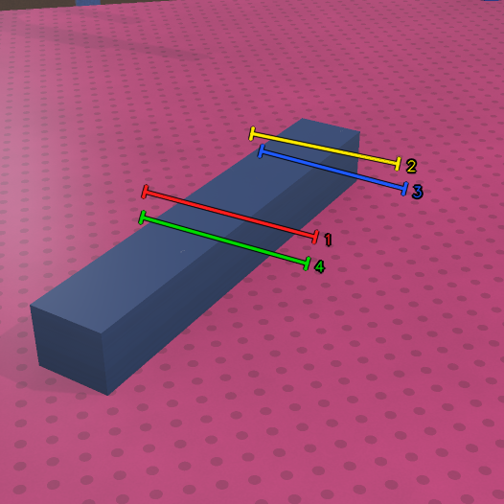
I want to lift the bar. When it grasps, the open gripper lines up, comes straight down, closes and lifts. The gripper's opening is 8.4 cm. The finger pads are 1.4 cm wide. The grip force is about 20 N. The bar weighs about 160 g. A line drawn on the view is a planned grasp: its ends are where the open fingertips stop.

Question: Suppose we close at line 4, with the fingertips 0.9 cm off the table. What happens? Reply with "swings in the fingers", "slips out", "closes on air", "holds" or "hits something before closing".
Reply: holds
